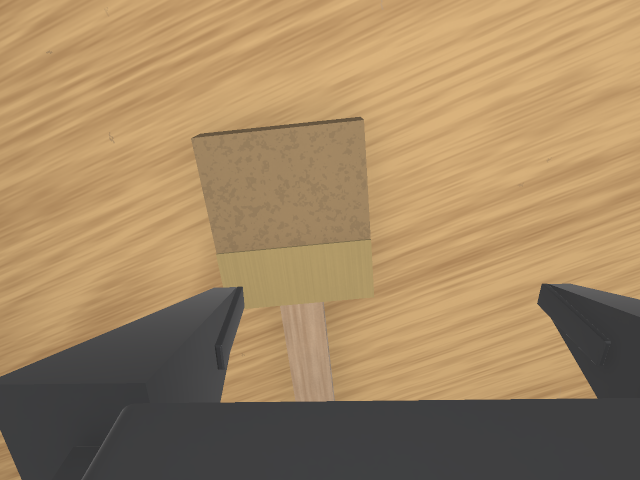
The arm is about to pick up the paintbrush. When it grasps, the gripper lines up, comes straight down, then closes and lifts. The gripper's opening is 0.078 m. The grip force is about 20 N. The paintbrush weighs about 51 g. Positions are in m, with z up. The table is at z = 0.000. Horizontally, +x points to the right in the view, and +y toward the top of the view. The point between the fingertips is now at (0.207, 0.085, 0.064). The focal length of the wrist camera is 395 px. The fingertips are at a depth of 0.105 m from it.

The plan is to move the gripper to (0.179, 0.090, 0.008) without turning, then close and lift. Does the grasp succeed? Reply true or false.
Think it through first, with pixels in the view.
Open fingertips: (195, 211) and (395, 209)
Their height above the table: 0.008 m
Way in: clear.
The fingers overlap it by 0.004 m from their tips.
Width at the pads: 0.061 m
Once gripped, the pads press on it head-on.
Weight: about 51 g
Center of mass: (299, 279), 0.032 m horizontally from the middle of where it's gripped
The pads can hold that.
Answer: true
